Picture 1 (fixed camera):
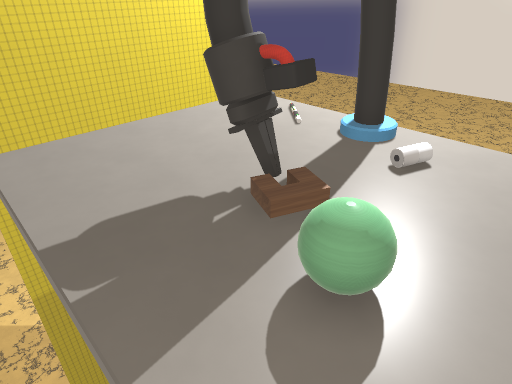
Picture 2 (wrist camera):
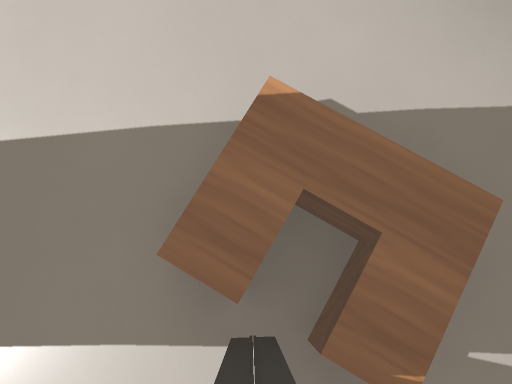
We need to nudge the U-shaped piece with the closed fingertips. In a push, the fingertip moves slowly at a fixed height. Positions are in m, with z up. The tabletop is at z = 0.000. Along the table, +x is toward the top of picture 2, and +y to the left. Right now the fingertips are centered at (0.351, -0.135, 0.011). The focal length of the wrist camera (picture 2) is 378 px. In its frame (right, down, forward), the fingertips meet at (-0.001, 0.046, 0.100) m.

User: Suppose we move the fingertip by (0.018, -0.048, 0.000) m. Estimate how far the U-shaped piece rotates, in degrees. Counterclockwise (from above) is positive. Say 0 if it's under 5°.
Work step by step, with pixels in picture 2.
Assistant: The push goes from (253, 363) to (427, 292).
In picture 2, it goes mostly right.
The center of mass is at (330, 223).
The push's line passes below the center of mass.
Pushing right, below the center of mass, turns it counterclockwise.
Answer: 41

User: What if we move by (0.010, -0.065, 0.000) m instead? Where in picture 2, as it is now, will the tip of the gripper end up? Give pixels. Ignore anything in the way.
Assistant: (493, 324)

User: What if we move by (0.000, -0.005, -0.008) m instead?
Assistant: (271, 357)
